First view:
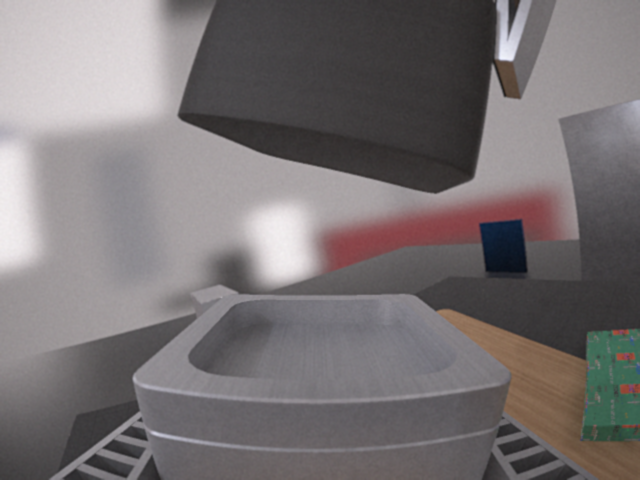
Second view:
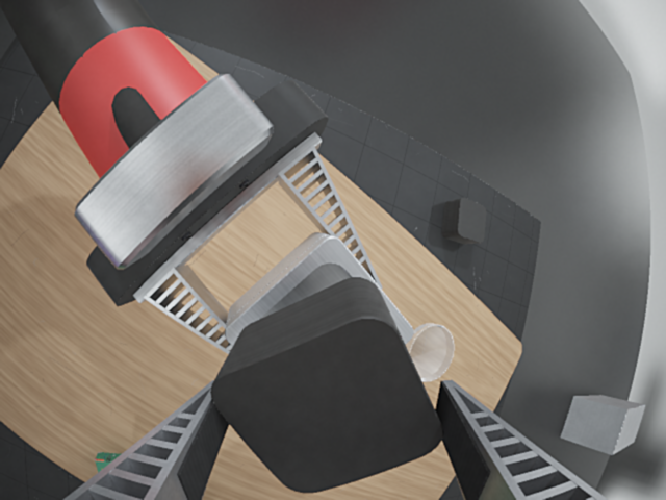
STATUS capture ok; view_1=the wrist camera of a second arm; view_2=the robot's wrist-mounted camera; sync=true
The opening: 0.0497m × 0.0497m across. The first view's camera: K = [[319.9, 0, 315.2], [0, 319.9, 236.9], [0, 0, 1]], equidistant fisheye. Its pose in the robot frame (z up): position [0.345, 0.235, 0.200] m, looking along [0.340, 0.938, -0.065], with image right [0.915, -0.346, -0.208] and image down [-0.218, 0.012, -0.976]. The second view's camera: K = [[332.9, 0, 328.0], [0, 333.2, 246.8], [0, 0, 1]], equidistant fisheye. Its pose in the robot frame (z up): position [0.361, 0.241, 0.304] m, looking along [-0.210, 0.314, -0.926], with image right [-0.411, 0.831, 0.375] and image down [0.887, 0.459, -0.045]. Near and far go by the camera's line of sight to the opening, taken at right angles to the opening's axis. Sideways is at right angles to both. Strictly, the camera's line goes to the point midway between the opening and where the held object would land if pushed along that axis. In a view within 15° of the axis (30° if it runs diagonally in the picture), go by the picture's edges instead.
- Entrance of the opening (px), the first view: (321, 327)
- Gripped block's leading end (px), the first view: (332, 159)
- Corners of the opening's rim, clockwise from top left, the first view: (239, 298), (400, 298), (473, 368), (171, 370)
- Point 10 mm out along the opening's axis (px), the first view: (321, 284)
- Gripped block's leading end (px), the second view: (331, 364)
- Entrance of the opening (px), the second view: (325, 336)
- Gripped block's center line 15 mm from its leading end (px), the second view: (331, 392)
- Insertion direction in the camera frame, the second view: [-0.23, -0.10, 0.97]
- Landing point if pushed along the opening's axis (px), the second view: (310, 327)
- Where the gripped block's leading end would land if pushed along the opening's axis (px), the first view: (331, 339)

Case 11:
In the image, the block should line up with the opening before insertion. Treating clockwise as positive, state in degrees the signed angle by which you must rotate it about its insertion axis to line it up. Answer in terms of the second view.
-13°

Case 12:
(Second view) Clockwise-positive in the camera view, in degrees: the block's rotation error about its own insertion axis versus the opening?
13°

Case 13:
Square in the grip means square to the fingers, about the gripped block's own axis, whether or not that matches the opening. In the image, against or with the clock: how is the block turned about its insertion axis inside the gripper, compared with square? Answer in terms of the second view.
against the clock

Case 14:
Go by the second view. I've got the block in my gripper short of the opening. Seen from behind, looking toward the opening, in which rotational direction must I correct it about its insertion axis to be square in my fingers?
Clockwise

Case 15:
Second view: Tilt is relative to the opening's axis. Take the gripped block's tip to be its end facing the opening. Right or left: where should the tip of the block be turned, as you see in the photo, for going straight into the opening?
left

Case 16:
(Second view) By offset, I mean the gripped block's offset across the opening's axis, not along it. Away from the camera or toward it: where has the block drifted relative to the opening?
Toward it

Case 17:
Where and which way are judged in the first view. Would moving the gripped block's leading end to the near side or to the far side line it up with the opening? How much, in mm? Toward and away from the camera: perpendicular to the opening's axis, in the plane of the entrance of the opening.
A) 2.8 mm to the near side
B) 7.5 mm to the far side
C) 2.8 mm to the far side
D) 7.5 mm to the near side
B

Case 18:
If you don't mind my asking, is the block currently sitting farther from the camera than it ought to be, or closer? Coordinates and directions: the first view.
closer

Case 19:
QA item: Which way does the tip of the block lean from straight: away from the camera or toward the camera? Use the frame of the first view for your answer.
The tip leans 4° away from the camera.

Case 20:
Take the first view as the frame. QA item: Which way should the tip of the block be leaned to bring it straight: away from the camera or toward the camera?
The tip should be leaned 4° toward the camera.
